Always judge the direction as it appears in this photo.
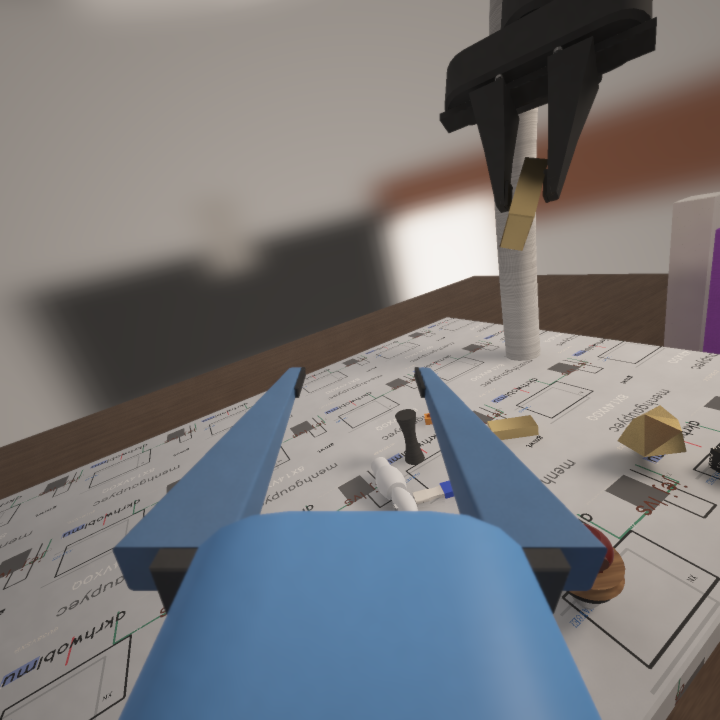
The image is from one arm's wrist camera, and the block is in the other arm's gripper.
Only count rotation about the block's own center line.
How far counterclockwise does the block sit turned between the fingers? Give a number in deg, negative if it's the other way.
-25

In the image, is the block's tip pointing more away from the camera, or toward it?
Toward

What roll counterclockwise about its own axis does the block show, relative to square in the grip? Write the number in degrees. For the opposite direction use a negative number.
-25
